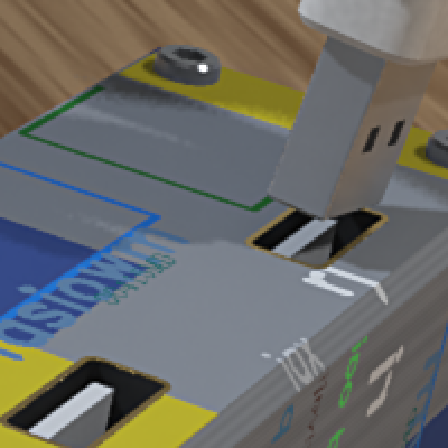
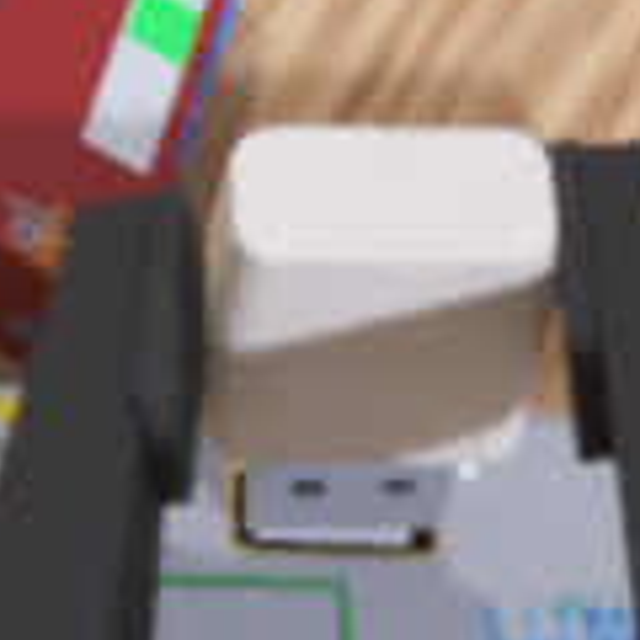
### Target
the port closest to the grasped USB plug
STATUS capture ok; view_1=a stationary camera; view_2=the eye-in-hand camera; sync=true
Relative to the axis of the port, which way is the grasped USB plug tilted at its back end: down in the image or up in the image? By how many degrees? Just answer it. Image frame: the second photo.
5° up

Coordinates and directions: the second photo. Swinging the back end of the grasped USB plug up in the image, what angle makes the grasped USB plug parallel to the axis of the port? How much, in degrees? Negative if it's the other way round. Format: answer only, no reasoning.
-5

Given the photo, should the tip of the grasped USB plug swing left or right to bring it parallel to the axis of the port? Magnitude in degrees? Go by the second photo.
10° left

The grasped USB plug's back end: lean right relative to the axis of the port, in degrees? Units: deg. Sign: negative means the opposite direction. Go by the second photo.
-10

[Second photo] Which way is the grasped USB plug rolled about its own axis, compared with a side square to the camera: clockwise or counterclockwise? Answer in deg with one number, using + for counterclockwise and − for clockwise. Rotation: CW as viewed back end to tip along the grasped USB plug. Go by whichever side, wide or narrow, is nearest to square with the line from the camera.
11

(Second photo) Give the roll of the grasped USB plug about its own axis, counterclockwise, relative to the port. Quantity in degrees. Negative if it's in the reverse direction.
-1
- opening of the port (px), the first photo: [317, 230]
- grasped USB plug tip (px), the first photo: [323, 200]
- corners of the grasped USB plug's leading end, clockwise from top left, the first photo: [264, 196], [324, 179], [381, 204], [323, 223]
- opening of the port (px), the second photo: [335, 511]
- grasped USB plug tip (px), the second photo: [344, 498]
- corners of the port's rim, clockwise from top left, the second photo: [232, 468], [430, 476], [437, 554], [235, 547]
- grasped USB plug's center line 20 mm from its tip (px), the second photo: [372, 322]
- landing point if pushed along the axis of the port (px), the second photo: [335, 512]
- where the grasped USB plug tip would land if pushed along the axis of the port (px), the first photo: [317, 230]
